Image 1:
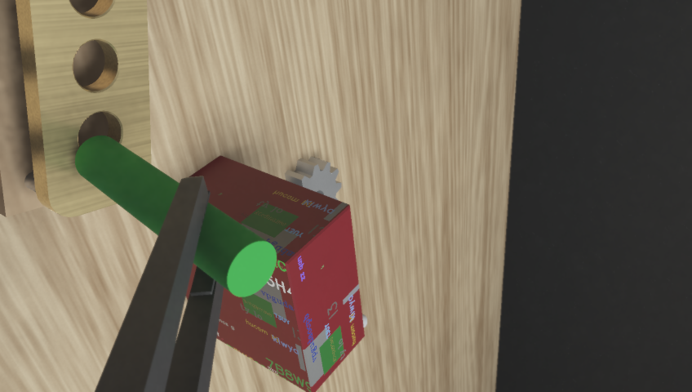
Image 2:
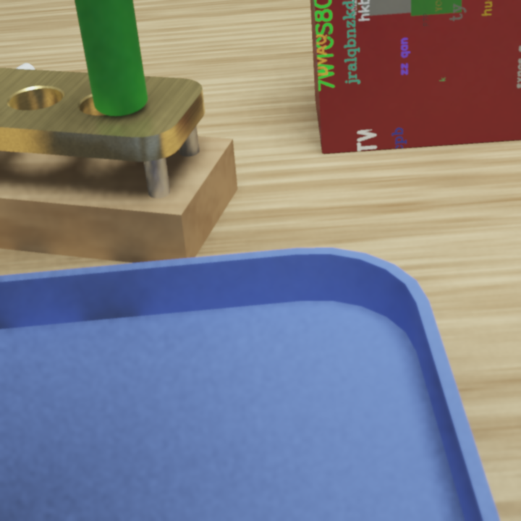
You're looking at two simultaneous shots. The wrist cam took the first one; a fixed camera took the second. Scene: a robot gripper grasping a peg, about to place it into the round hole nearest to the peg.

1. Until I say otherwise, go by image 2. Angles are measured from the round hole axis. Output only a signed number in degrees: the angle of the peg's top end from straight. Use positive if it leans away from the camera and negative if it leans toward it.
-8.3

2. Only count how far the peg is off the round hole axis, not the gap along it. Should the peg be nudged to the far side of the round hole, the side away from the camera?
Yes

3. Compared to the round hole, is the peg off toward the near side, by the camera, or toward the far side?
Toward the near side, 4.5 mm.
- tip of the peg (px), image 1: (98, 158)
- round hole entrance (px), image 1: (101, 136)
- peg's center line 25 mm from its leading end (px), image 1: (148, 194)
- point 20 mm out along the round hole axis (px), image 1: (150, 156)
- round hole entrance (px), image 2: (106, 102)
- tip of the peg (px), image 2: (120, 100)
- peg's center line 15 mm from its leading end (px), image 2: (111, 43)
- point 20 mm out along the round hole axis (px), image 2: (93, 20)
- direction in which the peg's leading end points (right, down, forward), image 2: [0.06, 0.75, 0.66]
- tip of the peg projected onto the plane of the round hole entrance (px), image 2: (122, 108)
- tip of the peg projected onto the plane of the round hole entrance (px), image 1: (93, 156)
